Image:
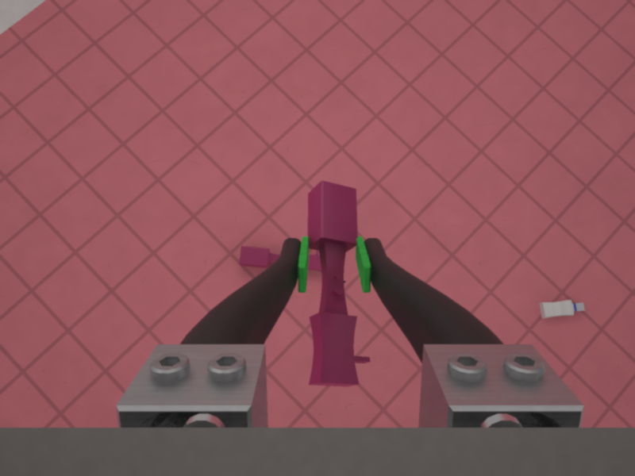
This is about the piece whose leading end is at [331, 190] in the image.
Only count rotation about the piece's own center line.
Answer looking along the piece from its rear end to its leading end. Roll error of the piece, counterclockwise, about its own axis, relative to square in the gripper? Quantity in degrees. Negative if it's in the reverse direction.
-26.6
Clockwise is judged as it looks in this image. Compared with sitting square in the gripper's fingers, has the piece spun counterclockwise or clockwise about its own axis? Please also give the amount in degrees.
26.6° clockwise
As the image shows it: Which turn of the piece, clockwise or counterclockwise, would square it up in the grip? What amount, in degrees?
26.6° counterclockwise
